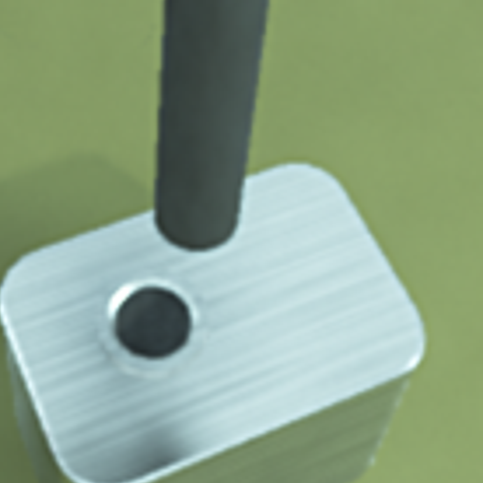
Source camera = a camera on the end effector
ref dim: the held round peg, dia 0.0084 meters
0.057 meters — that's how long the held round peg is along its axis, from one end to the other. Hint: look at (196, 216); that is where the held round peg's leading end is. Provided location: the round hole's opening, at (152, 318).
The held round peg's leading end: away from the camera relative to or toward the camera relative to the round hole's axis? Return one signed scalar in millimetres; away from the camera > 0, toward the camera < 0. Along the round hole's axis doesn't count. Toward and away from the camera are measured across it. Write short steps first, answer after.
Tip at (196, 216), round hole at (152, 318)
Gap along the axis ≈ 30.5 mm
Pushed straight in, it lands at (182, 354)
Its miss has a component of 33.6 px toward the camera
Scale that way ≈ 7.8 px/mm
Offset = 33.6 / 7.8 = 4.3 mm
=> -4.3

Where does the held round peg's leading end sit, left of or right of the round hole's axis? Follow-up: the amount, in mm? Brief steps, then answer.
Tip at (196, 216), round hole at (152, 318)
Gap along the axis ≈ 30.5 mm
Pushed straight in, it lands at (182, 354)
Its miss has a component of 32.0 px right
Scale that way ≈ 8.49 px/mm
Offset = 32.0 / 8.49 = 3.8 mm
=> right, 3.8 mm

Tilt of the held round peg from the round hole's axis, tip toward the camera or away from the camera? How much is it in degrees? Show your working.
If it were straight, the held round peg would be seen about 32° from end-on
It's seen about 36° from end-on
Its top leans 36 - 32 = 4° away from the camera, so its tip points toward the camera
=> toward, 4°
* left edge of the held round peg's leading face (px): (153, 212)
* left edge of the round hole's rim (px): (112, 315)
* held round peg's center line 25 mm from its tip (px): (213, 35)
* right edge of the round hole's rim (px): (192, 321)
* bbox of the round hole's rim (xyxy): [112, 283, 192, 355]
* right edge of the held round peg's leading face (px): (239, 219)
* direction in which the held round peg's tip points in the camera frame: [-0.05, 0.69, 0.73]
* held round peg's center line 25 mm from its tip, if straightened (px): (213, 52)
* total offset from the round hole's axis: 5.7 mm
